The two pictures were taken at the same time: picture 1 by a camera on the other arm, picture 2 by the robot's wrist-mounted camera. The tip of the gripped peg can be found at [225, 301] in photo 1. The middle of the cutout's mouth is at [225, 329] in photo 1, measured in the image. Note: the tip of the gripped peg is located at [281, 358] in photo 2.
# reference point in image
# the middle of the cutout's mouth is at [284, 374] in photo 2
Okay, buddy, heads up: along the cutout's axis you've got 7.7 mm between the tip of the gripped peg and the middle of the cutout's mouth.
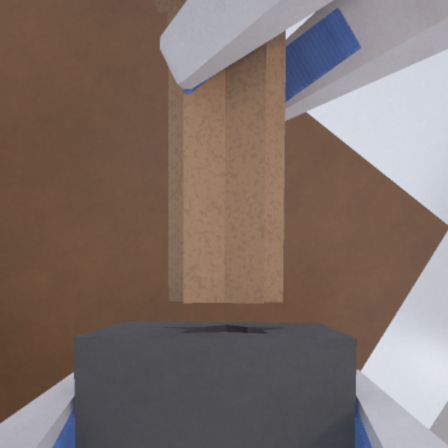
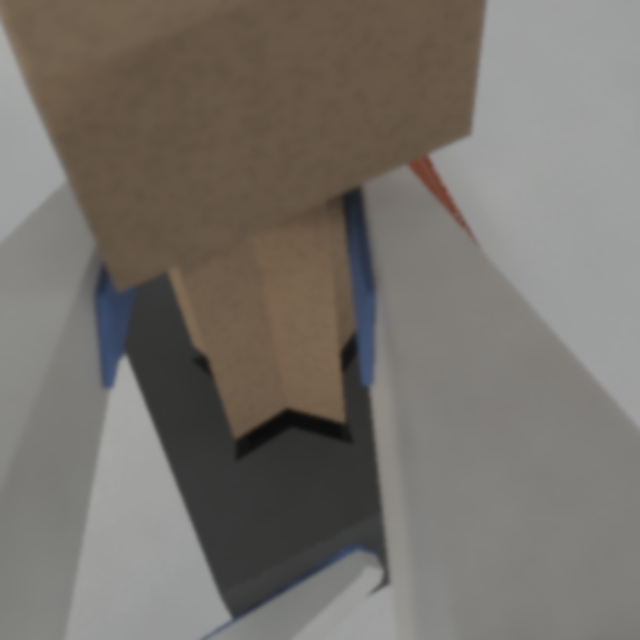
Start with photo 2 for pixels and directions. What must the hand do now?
It's lined up and straight, so guide it straight in.
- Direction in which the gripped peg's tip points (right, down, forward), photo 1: [-0.01, 1.00, 0.07]
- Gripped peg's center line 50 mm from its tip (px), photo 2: [256, 231]
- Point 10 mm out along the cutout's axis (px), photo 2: [280, 354]
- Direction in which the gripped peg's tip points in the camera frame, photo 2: [0.07, 0.62, 0.78]
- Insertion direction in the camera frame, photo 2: [0.07, 0.62, 0.78]
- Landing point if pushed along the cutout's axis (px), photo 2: [284, 374]
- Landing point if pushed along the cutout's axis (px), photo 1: [225, 329]

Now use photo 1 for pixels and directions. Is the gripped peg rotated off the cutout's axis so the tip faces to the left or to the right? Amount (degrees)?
0.0 deg

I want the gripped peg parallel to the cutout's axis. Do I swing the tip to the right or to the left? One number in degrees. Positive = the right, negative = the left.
0.0
